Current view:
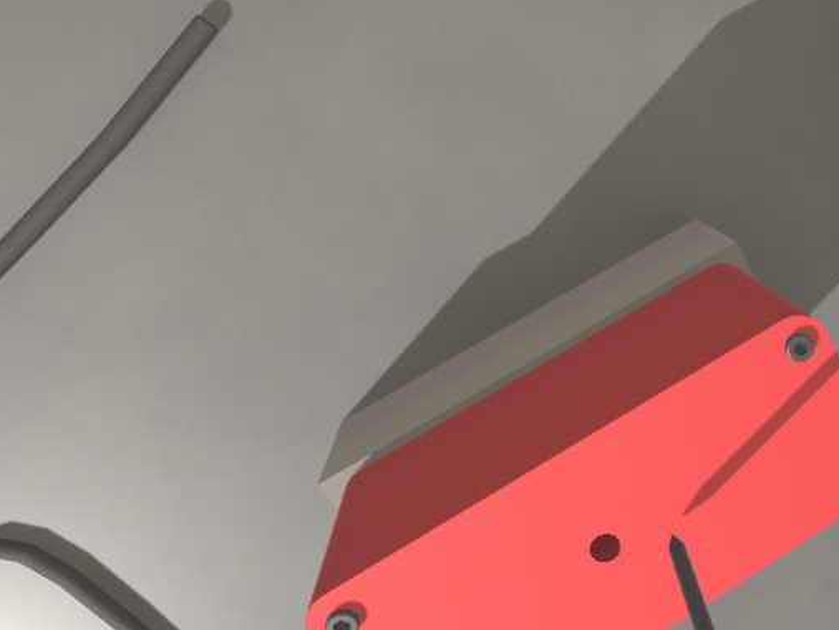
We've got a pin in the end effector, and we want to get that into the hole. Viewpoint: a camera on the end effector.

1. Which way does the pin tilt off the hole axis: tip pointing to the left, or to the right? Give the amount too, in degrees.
Right, 3 deg

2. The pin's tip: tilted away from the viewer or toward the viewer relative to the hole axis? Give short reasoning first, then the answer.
If it were straight, the pin would be seen about 28° from end-on
It's seen about 33° from end-on
Its tail end leans 33 - 28 = 5° away from the viewer, so its tip points toward the viewer
=> Toward

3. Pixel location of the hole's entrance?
(605,548)

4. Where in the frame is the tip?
(672,535)

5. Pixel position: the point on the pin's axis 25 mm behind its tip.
(702,625)

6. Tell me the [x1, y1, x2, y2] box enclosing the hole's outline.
[589, 533, 621, 562]

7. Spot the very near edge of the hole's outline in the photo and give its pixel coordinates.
(600,535)

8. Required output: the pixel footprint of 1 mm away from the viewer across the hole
5.4

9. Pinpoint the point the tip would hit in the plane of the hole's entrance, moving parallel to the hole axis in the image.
(669,529)

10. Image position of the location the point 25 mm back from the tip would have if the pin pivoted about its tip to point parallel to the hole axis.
(707,611)
